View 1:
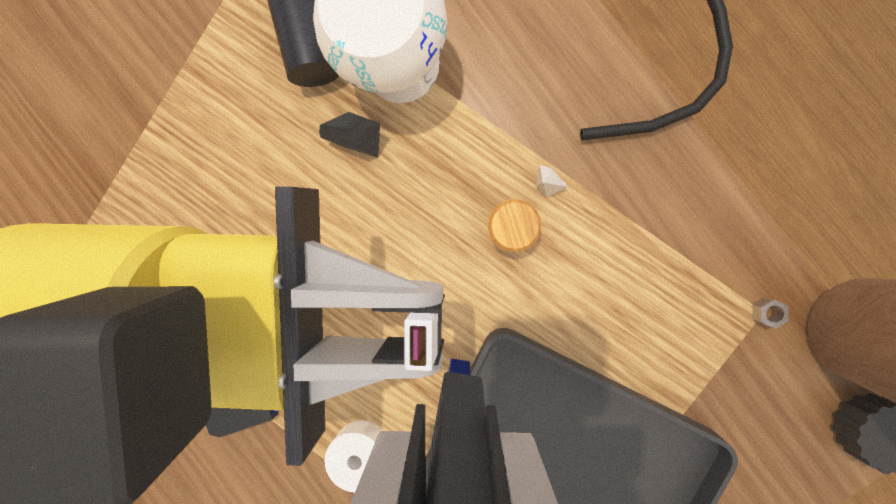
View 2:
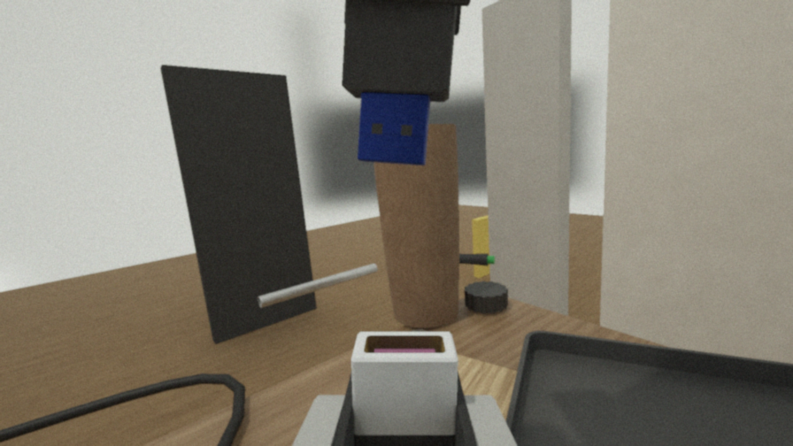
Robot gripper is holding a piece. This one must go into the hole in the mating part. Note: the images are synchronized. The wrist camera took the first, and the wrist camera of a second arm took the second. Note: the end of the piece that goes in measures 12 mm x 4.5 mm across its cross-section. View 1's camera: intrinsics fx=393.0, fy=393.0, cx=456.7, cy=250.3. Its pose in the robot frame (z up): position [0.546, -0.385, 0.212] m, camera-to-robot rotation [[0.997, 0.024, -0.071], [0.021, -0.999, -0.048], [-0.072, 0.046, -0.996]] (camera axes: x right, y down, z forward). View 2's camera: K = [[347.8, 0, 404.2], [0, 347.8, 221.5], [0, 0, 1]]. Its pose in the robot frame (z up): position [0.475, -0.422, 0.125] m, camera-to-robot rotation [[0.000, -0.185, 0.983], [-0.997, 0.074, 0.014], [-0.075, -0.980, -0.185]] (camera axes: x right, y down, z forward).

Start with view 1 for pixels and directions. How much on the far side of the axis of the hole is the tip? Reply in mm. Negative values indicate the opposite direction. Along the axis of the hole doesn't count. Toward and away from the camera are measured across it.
-7
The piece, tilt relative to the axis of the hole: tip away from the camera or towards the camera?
Towards
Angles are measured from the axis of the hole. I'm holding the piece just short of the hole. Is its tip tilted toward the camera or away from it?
Toward the camera.
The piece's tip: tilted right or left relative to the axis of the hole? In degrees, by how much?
6° left
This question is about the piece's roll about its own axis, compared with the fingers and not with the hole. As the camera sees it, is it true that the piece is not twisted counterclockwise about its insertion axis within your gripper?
Yes
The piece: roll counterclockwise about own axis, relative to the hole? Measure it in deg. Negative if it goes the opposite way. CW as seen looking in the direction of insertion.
-9
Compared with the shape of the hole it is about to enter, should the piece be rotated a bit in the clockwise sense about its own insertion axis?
No
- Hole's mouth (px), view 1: (417, 346)
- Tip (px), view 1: (456, 383)
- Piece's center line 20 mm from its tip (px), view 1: (455, 441)
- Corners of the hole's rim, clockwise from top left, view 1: (409, 325), (426, 326), (426, 366), (409, 365)
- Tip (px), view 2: (391, 163)
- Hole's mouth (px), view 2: (404, 343)
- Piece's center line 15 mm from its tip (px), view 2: (397, 78)
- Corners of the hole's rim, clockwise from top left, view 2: (366, 335), (442, 335), (446, 353), (363, 353)
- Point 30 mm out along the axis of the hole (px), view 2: (404, 152)
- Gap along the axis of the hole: 28 mm
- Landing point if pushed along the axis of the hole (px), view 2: (392, 305)
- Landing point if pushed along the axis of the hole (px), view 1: (464, 340)
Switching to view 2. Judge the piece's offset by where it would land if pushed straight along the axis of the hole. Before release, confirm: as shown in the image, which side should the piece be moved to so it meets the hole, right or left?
Right
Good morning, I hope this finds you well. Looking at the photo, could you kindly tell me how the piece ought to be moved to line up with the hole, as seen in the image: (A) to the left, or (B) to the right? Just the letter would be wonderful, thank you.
B
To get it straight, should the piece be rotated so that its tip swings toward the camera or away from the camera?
Away from the camera
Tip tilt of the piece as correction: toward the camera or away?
As correction, the tip should be tilted 5° away from the camera.
